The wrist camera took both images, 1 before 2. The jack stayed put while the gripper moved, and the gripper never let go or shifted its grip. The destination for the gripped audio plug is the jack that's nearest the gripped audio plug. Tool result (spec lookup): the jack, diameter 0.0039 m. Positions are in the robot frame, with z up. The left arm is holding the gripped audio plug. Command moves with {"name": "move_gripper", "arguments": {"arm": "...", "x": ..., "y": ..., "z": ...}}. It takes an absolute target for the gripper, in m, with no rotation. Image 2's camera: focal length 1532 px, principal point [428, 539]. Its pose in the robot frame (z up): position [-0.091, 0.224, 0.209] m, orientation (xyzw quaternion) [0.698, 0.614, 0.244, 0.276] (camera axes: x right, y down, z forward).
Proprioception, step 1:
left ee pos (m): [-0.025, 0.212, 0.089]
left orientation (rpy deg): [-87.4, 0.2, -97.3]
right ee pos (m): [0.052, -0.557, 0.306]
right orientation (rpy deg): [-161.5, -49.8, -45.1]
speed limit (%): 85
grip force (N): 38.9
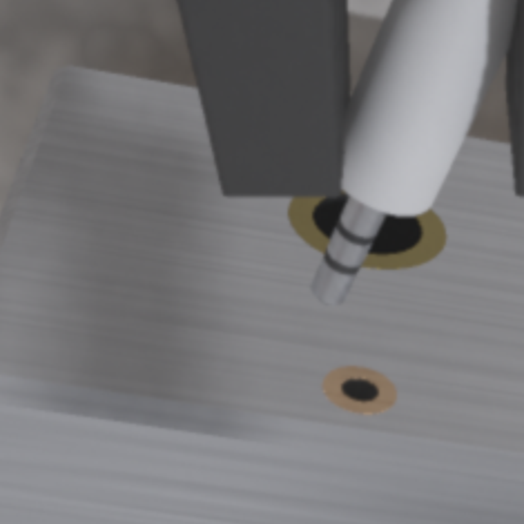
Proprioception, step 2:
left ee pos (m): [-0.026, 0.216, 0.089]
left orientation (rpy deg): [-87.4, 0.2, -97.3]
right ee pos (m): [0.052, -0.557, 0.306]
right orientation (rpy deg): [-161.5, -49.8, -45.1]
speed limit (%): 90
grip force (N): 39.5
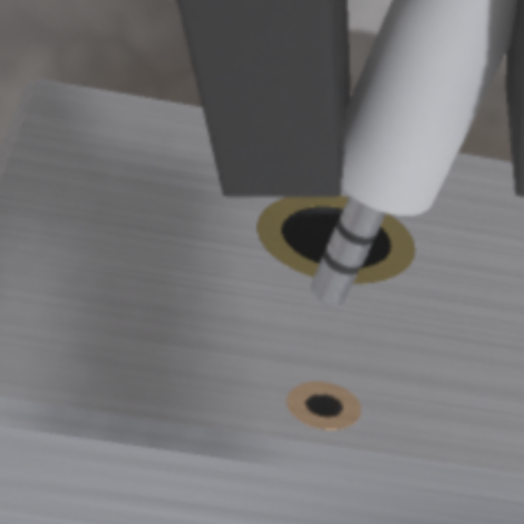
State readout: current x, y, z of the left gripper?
[-0.026, 0.216, 0.089]

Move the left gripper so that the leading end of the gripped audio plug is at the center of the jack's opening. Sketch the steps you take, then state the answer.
Now at [-0.026, 0.216, 0.089]
Move by [0.012, -0.002, 0.001]
x: -0.026 + 0.012 = -0.014
y: 0.216 - 0.002 = 0.214
z: 0.089 + 0.001 = 0.090
Answer: {"name": "move_gripper", "arguments": {"arm": "left", "x": -0.014, "y": 0.214, "z": 0.090}}

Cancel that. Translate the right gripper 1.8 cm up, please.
{"name": "move_gripper", "arguments": {"arm": "right", "x": 0.052, "y": -0.557, "z": 0.324}}
